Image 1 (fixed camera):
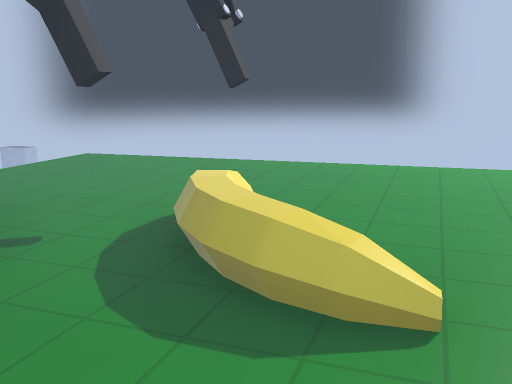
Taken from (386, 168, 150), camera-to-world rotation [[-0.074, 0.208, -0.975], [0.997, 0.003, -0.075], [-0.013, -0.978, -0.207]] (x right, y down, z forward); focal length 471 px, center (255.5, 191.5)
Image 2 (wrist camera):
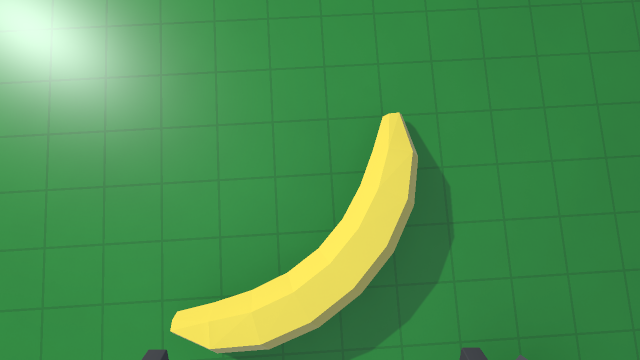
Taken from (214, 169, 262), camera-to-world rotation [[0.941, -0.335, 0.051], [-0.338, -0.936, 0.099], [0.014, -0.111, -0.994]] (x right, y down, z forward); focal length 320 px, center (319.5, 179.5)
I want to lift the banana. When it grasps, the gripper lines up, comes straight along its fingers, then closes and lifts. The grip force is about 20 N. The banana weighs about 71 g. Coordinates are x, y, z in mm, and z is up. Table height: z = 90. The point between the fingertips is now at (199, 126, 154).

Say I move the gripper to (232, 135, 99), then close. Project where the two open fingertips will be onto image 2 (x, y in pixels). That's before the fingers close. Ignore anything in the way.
(278, 268) and (464, 267)

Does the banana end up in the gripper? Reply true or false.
false

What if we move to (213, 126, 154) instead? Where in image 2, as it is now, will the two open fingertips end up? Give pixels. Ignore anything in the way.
(213, 344) and (500, 343)
